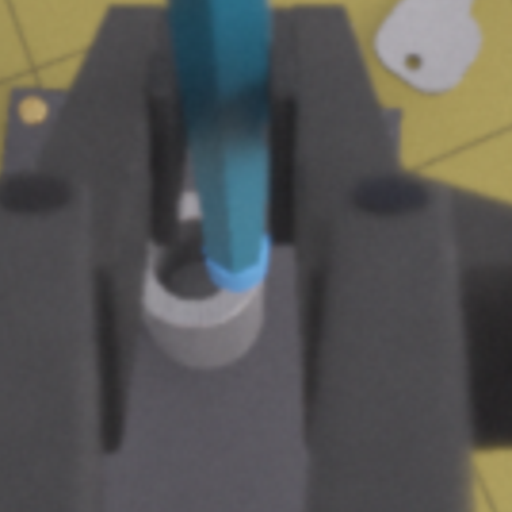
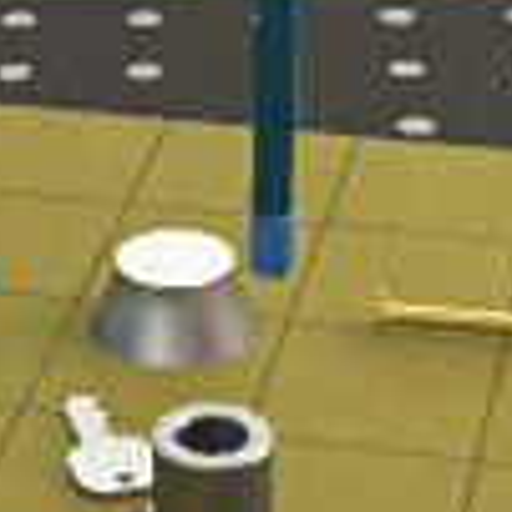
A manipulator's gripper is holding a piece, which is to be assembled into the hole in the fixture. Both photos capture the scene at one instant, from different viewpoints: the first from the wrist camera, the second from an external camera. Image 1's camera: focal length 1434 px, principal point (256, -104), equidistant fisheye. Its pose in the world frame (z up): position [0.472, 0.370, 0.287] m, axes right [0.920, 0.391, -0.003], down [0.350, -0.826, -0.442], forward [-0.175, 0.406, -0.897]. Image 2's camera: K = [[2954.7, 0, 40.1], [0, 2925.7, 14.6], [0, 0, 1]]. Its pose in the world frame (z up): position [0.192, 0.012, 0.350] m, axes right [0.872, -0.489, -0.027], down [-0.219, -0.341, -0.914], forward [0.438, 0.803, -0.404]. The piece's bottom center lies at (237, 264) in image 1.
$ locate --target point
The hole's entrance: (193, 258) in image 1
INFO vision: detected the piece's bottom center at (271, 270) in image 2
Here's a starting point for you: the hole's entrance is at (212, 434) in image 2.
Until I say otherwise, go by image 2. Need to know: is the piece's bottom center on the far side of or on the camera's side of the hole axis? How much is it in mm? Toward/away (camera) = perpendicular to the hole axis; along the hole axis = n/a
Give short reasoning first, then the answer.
Image 2: bottom at (271, 270), hole at (212, 434)
Image 1: bottom at (237, 264), hole at (193, 258)
Let g be the gap along the axis, d the offset away from image 2's camera, and s the offset to the right in image 2
s ≈ 10.9 mm
In image 2 it looks 29.8 mm out along the axis: 0.85 g + 0.53 d - 0.01 s = 29.8
In image 1 it looks 5.8 mm across the axis (right is positive): 0.93 d + 0.37 s = 5.8
Solving: g = 34.0 mm, d = 1.9 mm
Answer: 1.9 mm to the far side
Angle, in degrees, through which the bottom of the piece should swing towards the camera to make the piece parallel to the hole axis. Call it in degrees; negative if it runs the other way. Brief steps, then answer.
If it were straight, the piece would be seen about 61° from end-on
It's seen about 61° from end-on
Its top leans 61 - 61 = 0°
Answer: 0
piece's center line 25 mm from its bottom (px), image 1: (234, 226)
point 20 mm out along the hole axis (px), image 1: (187, 231)
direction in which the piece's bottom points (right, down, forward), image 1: [0.00, 0.43, 0.90]
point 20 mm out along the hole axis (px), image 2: (211, 342)
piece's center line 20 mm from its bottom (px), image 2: (273, 174)
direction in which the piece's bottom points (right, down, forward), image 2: [0.01, 0.91, 0.41]
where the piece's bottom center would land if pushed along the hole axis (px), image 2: (270, 429)
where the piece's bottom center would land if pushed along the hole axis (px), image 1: (240, 306)
